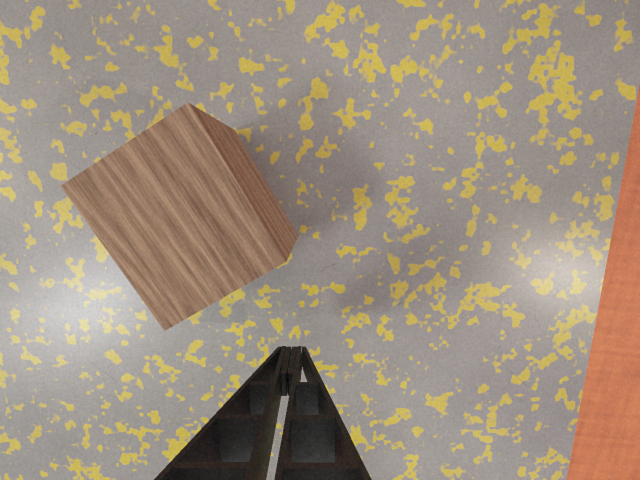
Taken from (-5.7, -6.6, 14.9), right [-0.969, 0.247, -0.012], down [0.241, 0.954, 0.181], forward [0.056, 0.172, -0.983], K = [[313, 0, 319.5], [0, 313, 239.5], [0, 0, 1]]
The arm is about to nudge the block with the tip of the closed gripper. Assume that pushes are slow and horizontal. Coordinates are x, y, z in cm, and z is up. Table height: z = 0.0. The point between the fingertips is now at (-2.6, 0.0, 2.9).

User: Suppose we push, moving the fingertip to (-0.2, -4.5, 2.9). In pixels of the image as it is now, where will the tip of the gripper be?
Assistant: (204, 268)

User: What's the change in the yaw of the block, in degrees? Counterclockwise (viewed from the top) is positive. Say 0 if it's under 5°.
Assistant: -22
